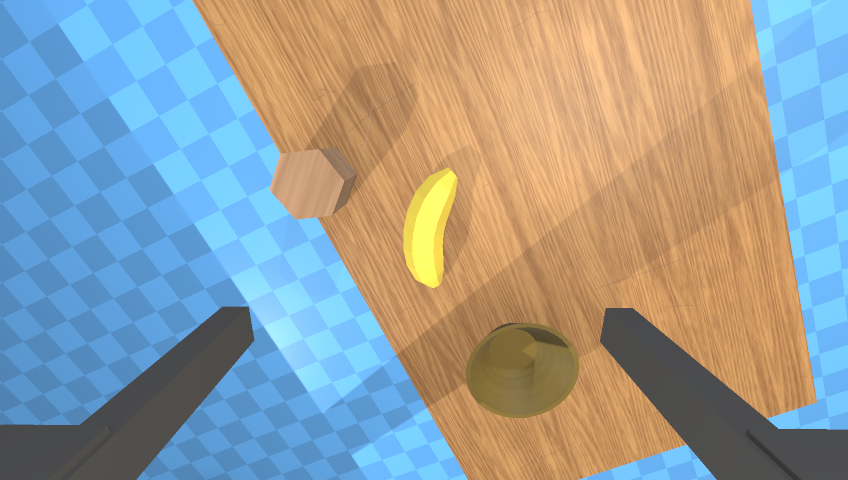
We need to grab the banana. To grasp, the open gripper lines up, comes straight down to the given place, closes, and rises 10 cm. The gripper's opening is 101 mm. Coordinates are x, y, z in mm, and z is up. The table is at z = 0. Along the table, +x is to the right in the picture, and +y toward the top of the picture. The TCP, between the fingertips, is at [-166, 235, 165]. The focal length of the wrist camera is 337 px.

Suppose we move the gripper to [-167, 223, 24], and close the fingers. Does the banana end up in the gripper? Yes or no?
No

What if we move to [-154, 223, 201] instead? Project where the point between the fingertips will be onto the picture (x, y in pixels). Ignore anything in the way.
[487, 467]

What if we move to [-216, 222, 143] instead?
[292, 320]
